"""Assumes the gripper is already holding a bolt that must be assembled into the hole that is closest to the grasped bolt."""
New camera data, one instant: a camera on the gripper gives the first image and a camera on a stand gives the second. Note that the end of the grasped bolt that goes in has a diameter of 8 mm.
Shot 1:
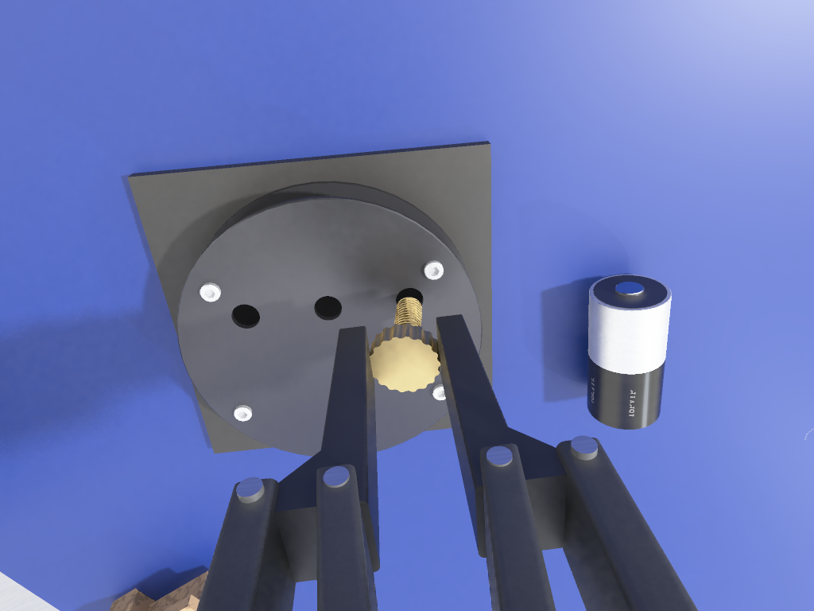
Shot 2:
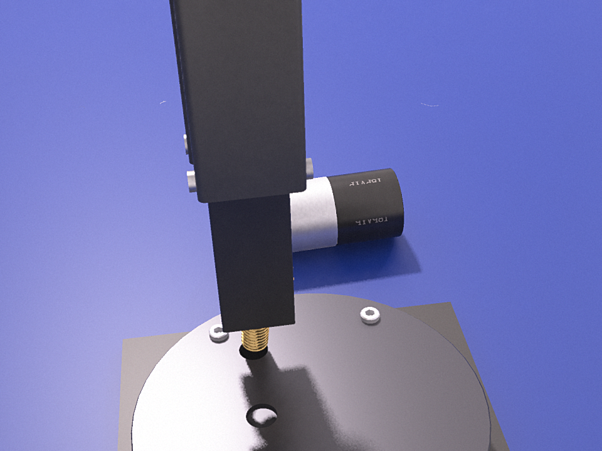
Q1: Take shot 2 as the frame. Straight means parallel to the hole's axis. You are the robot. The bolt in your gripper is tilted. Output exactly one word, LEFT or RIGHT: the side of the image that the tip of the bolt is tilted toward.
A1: LEFT
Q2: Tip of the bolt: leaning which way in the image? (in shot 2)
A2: Left
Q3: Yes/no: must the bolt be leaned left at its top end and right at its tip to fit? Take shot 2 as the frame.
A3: yes
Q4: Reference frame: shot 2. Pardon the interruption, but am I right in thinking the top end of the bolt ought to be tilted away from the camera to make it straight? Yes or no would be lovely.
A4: Yes
